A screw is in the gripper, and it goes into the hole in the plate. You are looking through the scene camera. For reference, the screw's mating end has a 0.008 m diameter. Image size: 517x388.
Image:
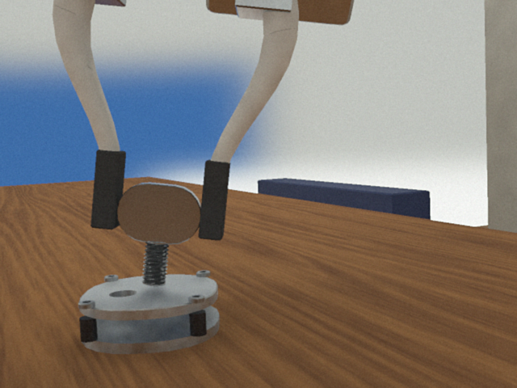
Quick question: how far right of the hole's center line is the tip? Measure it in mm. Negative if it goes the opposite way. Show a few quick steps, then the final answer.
Tip at [153, 283], hole at [123, 293]
Gap along the axis ≈ 1.9 mm
Pushed straight in, it lands at [154, 289]
Its miss has a component of 31.3 px right
Scale that way ≈ 3.13 px/mm
Offset = 31.3 / 3.13 = 10.0 mm
Answer: 10.0
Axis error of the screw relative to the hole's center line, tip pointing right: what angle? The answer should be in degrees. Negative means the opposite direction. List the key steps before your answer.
Tip at [153, 283]
30 mm back along its center line: [161, 192]
If it were straight, that would be at [148, 192]
The difference has a component of 13.0 px right
At about 3.12 px/mm, that's 13.0 / 3.12 = 4.2 mm
Its rear end leans asin(4.2 / 30) = 8° that way, so its tip points left
Answer: -8
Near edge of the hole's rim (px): [122, 296]
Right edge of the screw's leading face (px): [165, 284]
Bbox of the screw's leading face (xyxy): [142, 280, 165, 286]
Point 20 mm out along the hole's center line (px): [119, 232]
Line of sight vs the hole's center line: 77°
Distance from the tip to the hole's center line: 10.2 mm
